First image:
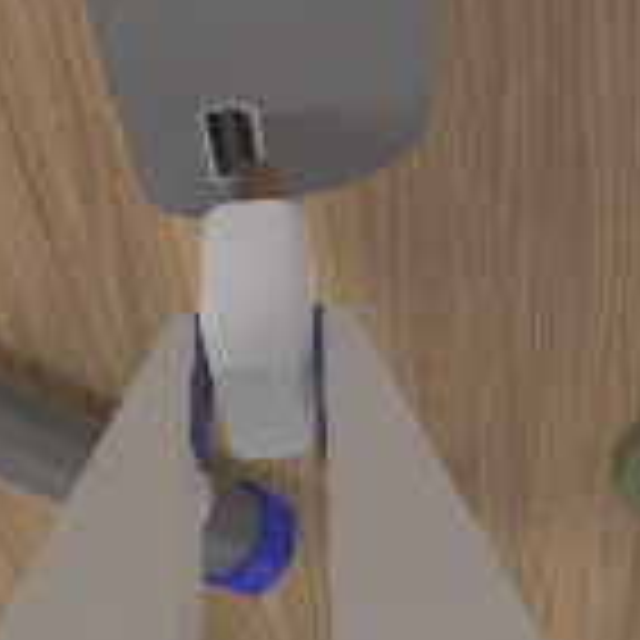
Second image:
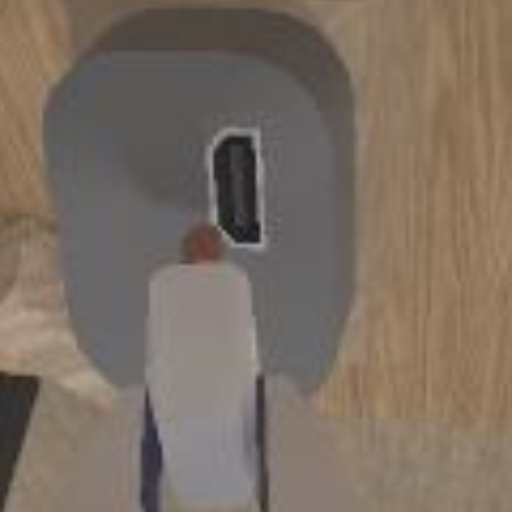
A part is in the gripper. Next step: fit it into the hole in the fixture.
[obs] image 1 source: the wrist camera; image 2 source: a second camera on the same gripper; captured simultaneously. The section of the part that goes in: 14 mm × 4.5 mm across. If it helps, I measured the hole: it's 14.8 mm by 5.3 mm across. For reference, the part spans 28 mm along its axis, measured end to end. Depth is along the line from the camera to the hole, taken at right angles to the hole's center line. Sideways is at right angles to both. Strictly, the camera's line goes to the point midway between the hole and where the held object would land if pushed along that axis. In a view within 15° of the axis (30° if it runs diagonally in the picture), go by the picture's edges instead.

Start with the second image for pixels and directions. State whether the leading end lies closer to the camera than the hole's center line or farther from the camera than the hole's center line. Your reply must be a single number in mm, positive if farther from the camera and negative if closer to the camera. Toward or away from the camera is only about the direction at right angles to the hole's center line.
+4.4
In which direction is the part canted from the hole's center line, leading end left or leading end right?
left
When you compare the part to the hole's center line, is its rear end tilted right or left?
right
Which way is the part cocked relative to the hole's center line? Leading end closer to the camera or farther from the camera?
closer
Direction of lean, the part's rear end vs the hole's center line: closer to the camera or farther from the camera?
farther
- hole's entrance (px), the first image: (233, 142)
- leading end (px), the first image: (263, 202)
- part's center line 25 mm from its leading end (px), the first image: (263, 388)
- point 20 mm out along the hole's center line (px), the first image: (278, 290)
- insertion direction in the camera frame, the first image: [-0.26, -0.88, 0.40]
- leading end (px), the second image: (206, 266)
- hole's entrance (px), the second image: (236, 189)
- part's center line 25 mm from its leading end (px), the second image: (206, 441)
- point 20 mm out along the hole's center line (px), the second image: (191, 272)
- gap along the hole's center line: 11.3 mm
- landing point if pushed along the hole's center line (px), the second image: (230, 221)
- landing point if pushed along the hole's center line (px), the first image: (237, 120)
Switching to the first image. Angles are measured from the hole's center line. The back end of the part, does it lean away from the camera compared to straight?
No
